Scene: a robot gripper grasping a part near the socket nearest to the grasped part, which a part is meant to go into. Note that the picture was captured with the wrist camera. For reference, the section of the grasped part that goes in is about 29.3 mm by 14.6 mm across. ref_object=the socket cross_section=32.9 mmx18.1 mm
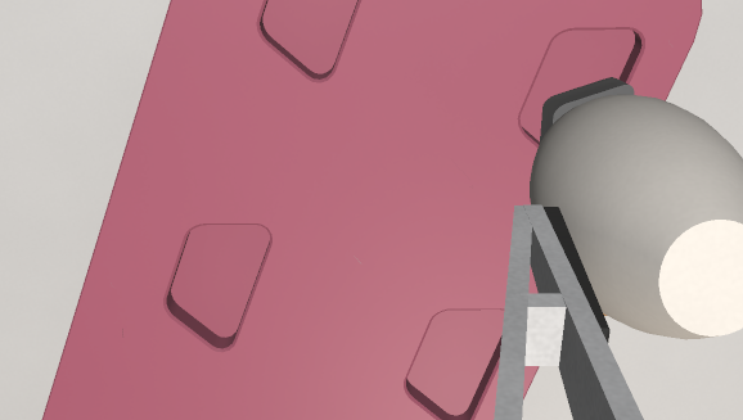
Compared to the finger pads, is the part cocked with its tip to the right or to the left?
Right
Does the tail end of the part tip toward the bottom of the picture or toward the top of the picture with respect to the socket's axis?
Up
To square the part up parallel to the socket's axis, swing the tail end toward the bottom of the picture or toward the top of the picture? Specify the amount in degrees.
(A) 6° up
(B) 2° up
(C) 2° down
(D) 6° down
D
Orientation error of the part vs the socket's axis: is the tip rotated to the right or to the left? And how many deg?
0°
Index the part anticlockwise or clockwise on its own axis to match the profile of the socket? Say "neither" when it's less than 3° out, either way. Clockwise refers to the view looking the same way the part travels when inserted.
Clockwise
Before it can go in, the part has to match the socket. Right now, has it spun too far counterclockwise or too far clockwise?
counterclockwise
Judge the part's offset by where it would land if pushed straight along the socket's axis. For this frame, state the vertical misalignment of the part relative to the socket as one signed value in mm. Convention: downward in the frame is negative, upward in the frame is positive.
-8 mm
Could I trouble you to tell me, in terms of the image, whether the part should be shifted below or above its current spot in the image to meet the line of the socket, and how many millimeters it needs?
Above, 8 mm
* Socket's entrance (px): [576, 93]
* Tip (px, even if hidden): [574, 147]
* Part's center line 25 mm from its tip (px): [604, 174]
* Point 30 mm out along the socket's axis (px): [608, 132]
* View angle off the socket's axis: 18°
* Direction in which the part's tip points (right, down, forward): [0.03, -0.19, 0.98]
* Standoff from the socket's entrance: 15 mm
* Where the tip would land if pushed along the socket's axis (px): [561, 127]
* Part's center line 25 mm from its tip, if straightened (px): [602, 189]
